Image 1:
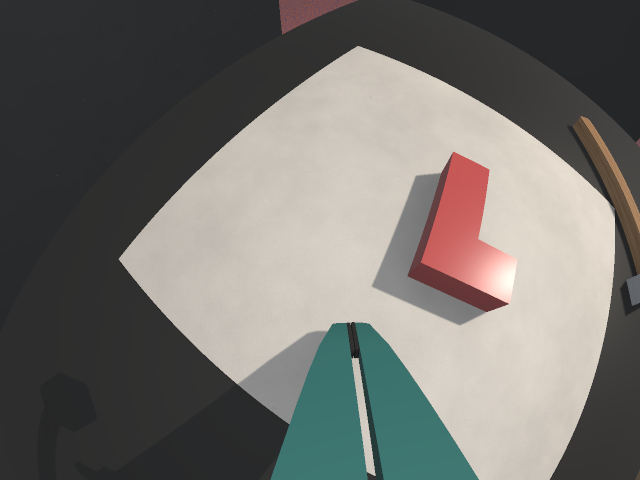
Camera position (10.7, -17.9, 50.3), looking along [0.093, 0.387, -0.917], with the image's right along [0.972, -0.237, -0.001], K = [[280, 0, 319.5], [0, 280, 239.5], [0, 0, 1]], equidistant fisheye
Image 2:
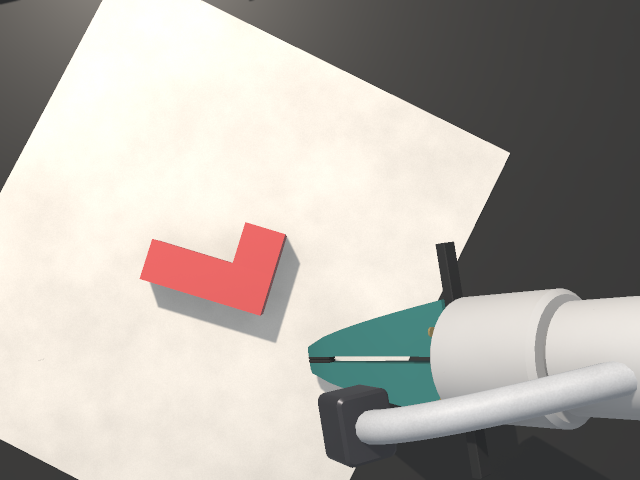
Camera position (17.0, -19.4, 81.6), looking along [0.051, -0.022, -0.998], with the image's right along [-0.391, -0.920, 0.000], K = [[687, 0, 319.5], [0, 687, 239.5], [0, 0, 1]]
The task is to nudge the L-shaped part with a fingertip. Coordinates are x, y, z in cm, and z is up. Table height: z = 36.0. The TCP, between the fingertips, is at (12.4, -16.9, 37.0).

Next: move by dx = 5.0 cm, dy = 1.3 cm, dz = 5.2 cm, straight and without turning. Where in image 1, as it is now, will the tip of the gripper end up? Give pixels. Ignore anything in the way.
(485, 234)

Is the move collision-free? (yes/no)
yes

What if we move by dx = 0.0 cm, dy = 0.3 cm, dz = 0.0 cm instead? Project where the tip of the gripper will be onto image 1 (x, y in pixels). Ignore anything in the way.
(348, 321)

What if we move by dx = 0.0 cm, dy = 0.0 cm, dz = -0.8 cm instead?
(348, 328)

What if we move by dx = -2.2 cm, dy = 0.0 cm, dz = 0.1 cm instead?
(305, 337)

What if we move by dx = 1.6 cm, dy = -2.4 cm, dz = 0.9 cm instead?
(401, 365)
